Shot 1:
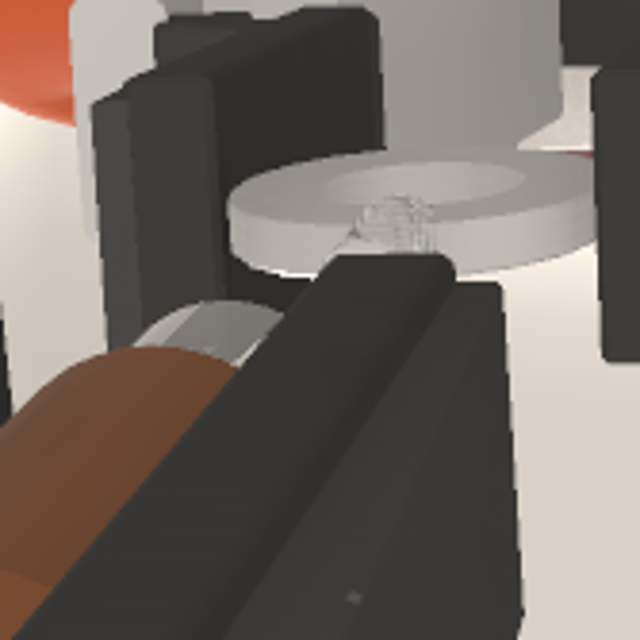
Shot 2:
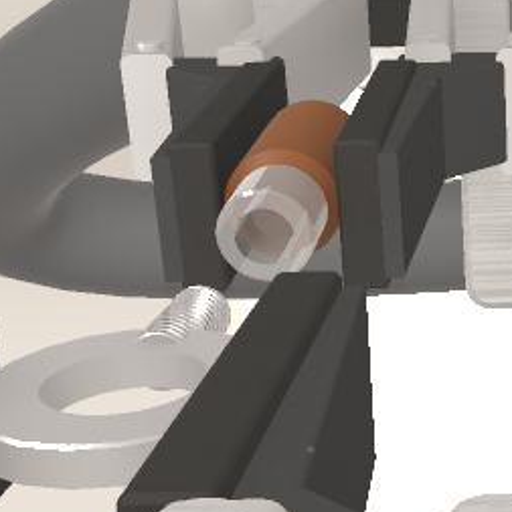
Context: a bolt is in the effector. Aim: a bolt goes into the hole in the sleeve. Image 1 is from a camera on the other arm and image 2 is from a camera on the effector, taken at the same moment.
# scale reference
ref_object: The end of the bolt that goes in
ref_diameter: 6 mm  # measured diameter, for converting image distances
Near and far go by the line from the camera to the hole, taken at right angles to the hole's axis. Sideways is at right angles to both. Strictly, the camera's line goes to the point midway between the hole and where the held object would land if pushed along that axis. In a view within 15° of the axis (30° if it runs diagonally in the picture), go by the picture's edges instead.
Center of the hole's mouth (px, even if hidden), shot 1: (236, 412)
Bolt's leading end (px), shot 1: (366, 288)
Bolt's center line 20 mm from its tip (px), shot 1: (420, 212)
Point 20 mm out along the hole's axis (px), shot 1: (336, 288)
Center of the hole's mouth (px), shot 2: (264, 236)
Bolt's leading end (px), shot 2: (202, 312)
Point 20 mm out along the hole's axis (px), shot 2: (225, 304)
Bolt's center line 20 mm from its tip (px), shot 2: (130, 396)
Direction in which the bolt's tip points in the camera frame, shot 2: [0.05, -0.29, 0.96]
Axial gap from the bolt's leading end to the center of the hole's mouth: 27.6 mm
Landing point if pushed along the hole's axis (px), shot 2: (260, 217)
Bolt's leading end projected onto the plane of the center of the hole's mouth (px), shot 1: (236, 458)
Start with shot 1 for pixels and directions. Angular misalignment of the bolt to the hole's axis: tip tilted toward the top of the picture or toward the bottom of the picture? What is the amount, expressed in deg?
Up, 3°
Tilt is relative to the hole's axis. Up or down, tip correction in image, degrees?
Down 3°
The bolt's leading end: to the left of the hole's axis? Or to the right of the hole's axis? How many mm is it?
Left, 0.2 mm
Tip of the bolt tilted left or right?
Right
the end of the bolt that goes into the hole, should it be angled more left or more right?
left
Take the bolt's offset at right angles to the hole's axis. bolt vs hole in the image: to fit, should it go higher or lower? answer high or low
high
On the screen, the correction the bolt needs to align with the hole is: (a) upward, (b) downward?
(a) upward
